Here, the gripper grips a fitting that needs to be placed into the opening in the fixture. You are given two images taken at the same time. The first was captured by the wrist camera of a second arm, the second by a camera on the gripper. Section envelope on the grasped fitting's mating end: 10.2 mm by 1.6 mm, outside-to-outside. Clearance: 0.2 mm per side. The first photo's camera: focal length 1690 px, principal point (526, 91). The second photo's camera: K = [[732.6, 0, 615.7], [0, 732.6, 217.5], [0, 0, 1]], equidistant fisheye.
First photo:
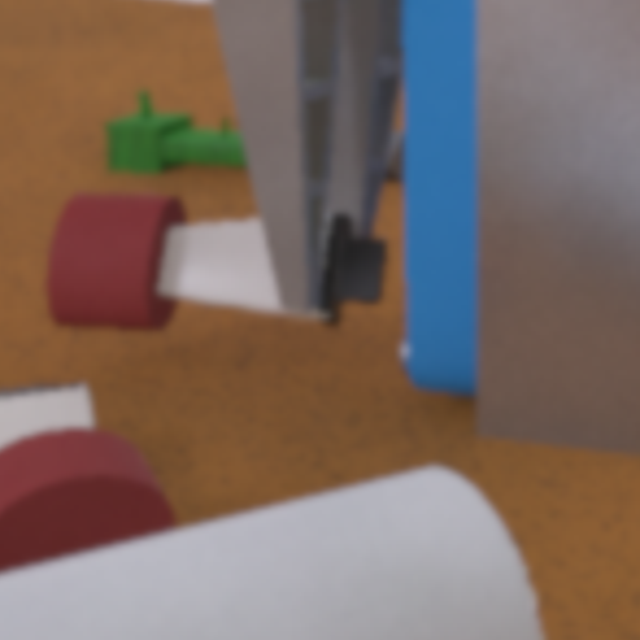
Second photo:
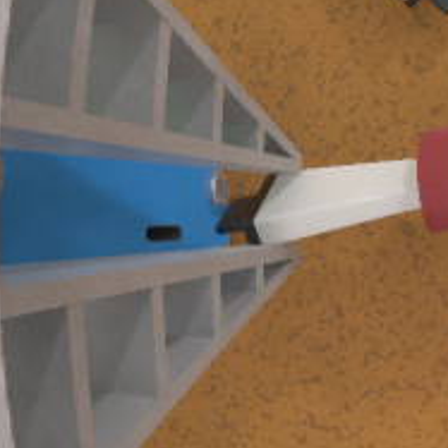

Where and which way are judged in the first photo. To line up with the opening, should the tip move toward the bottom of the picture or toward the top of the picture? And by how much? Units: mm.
Up, 7.3 mm
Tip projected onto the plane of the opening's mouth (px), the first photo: (433, 275)
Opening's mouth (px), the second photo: (164, 233)
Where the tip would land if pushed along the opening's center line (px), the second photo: (185, 220)

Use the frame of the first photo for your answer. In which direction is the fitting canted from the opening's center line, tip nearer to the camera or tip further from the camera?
Further

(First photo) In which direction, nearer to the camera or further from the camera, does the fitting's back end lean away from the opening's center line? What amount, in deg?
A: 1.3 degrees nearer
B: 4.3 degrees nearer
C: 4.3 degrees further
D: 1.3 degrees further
B
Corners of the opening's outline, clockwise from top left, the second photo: (146, 227), (180, 226), (181, 238), (147, 240)

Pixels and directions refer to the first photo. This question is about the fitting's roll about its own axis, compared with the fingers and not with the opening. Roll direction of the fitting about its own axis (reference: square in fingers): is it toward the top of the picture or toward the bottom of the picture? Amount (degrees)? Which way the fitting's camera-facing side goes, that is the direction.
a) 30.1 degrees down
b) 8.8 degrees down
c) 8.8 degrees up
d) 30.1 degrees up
d
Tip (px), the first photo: (383, 271)

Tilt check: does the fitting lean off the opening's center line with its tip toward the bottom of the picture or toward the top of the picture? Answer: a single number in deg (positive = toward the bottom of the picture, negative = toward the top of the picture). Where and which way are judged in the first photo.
-2.6

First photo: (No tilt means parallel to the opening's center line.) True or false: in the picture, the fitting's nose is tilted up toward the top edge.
True
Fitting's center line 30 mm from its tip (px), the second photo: (397, 186)
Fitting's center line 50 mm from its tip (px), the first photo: (79, 259)
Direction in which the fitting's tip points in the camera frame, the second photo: [-0.99, 0.16, -0.07]
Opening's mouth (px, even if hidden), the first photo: (437, 226)

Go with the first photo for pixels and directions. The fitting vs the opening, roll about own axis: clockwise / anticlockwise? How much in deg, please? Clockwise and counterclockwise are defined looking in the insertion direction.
Anticlockwise, 30.3 degrees

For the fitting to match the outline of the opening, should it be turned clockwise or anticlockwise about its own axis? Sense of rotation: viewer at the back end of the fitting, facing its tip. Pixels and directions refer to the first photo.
Clockwise
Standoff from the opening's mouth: 7.9 mm
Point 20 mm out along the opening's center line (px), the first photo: (314, 216)
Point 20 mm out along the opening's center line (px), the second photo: (274, 224)
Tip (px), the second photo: (225, 216)

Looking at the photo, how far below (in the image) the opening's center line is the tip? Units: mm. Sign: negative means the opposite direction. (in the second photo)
-1.8
